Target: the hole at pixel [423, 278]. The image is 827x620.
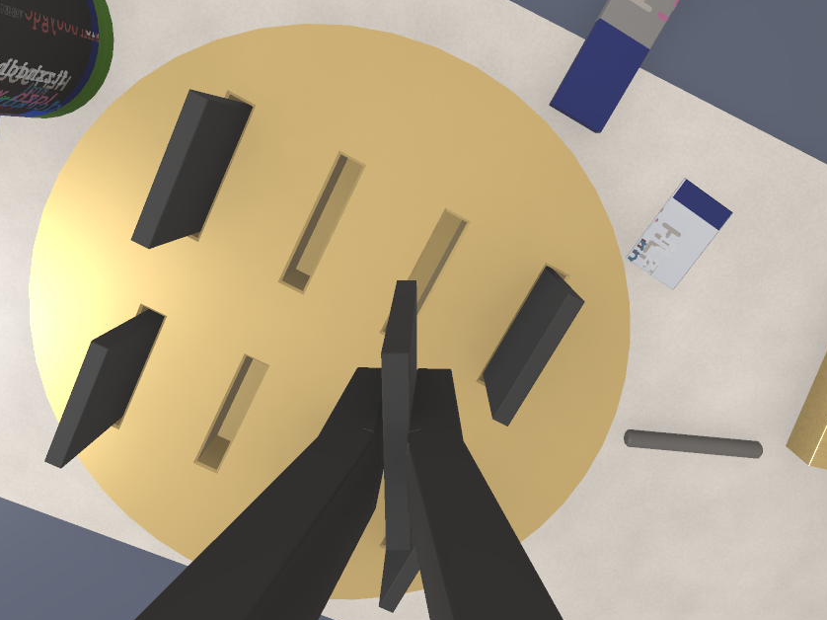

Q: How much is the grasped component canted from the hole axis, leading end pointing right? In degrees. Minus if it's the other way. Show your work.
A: Leading end at [407, 355]
30 mm back along its center line: [401, 413]
If it were straight, that would be at [400, 407]
The difference has a component of 1.1 px right
At about 5.33 px/mm, that's 1.1 / 5.33 = 0.2 mm
Its tail end leans asin(0.2 / 30) = 0° that way
Answer: 0

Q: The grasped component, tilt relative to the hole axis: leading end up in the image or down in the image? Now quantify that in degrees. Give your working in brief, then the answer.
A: Leading end at [407, 355]
30 mm back along its center line: [401, 413]
If it were straight, that would be at [400, 407]
The difference has a component of 6.0 px down in the image
At about 4.92 px/mm, that's 6.0 / 4.92 = 1.2 mm
Its tail end leans asin(1.2 / 30) = 2° that way, so its leading end points up in the image
Answer: up, 2 degrees

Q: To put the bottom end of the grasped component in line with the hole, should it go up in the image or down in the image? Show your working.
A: Leading end at [407, 355], hole at [423, 278]
Gap along the axis ≈ 31.3 mm
Pushed straight in, it lands at [412, 320]
Its miss has a component of 41.2 px down in the image
Scale that way ≈ 3.47 px/mm
Offset = 41.2 / 3.47 = 11.9 mm
Answer: up

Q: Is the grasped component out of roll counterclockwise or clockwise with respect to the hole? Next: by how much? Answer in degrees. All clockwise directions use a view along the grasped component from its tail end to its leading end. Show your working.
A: Across its leading end, its midline runs from [398, 355] to [417, 355]
Matched to the hole, that would run from [399, 351] to [415, 359]
So it's rolled about 28° counterclockwise
Answer: counterclockwise, 28 degrees

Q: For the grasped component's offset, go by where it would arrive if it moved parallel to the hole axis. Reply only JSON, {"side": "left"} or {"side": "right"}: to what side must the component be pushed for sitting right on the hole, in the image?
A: {"side": "right"}

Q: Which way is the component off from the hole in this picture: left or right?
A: left

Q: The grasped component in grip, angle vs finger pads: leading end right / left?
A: left
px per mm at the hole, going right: 3.6
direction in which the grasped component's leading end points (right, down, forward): [-0.01, -0.32, 0.95]
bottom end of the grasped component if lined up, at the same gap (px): [421, 306]
